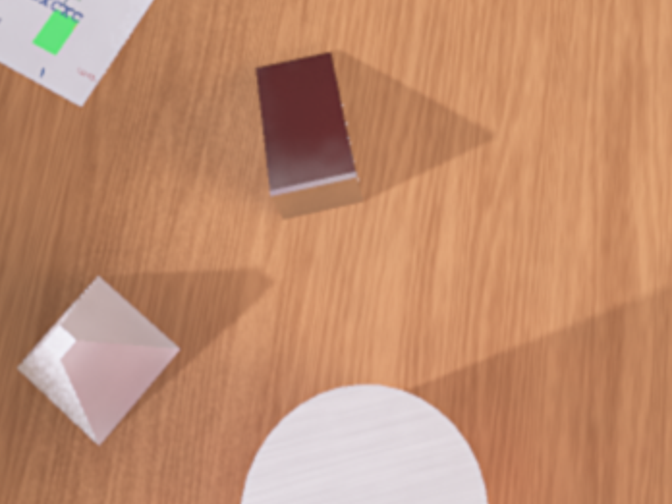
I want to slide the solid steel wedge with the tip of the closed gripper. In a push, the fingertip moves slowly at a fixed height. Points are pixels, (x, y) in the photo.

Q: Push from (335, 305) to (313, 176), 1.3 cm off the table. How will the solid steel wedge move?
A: It slides along with almost no turn.
